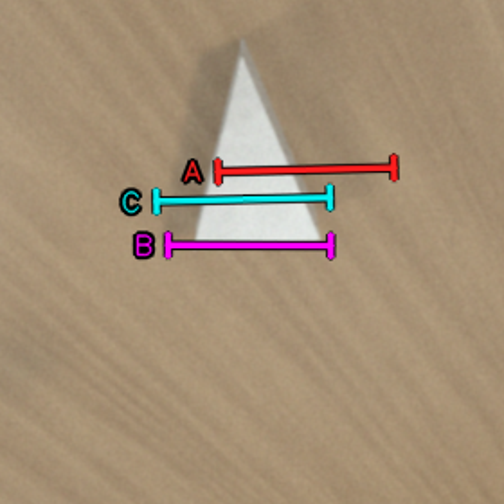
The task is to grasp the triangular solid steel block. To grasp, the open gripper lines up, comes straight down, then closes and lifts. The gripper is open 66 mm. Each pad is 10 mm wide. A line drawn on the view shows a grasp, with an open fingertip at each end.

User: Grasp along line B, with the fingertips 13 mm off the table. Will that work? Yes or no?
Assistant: No
